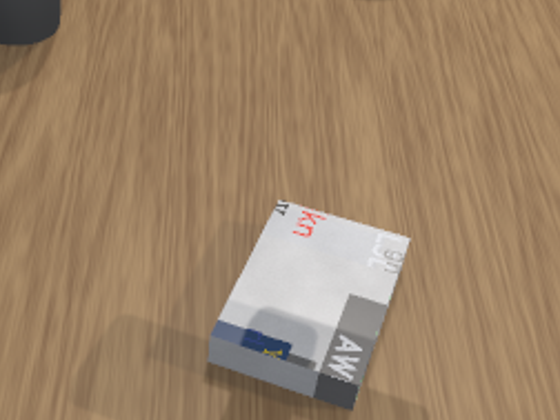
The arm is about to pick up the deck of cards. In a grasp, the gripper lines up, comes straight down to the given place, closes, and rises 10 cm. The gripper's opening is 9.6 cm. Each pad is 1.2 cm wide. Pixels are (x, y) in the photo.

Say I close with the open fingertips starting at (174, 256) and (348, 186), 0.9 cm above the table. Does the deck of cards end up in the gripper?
No.
